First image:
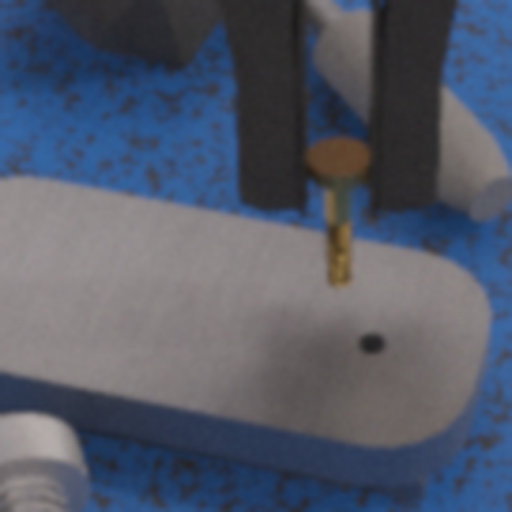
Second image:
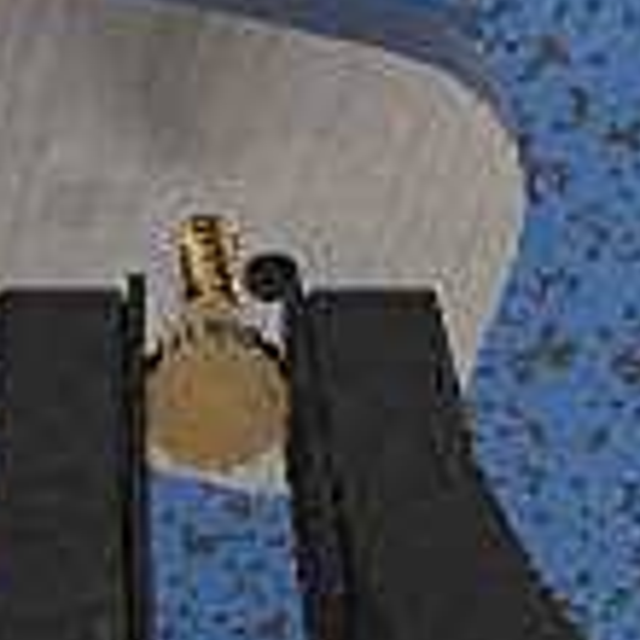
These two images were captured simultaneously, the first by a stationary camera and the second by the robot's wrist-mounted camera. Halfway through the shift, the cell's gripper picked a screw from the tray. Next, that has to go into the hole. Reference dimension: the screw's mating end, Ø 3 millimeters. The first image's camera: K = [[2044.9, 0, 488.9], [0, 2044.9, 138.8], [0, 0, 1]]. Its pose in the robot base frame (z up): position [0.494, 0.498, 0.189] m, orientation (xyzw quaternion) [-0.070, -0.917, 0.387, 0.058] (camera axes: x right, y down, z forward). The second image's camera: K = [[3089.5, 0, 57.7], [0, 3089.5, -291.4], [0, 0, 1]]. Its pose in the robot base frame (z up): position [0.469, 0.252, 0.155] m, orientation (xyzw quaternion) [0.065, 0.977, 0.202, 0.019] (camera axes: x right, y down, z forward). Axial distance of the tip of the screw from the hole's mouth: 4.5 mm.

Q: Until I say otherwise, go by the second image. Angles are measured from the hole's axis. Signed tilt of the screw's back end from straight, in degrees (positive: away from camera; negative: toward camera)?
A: -7°

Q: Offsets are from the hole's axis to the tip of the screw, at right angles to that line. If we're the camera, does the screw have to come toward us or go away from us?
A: away from us

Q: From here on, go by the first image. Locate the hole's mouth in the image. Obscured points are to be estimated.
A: (371, 343)

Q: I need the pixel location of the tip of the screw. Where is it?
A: (339, 280)

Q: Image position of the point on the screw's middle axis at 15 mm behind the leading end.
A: (338, 177)

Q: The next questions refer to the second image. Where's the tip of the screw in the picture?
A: (207, 237)

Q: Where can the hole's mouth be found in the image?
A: (270, 277)

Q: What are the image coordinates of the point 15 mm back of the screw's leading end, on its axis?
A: (215, 376)

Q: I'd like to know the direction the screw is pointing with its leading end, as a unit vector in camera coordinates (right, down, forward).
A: [0.02, -0.28, 0.96]

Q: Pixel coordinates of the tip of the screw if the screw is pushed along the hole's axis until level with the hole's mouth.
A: (204, 191)

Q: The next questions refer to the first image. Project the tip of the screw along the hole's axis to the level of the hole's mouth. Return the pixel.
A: (339, 306)

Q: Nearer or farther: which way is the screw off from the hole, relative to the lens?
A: Farther

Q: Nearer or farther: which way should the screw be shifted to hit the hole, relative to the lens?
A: Nearer
